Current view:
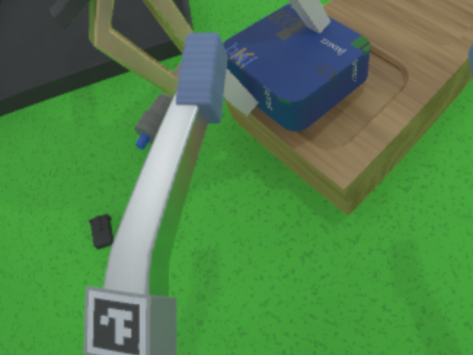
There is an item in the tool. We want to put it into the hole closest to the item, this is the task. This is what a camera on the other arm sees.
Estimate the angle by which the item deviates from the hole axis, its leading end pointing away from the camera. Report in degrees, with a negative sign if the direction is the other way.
-5
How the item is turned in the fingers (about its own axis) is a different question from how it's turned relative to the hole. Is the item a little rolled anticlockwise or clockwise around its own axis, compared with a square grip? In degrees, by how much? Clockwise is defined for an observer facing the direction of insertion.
Clockwise, 1°
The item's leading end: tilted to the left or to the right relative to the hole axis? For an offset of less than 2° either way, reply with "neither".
Left
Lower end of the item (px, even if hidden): [296, 76]
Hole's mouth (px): [328, 80]
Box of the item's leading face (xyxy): [221, 28, 373, 136]
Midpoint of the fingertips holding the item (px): [283, 63]
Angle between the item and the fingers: 27°
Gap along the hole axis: 6.9 mm
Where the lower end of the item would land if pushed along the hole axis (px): [298, 85]
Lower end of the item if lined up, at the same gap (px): [327, 71]
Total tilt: 8°
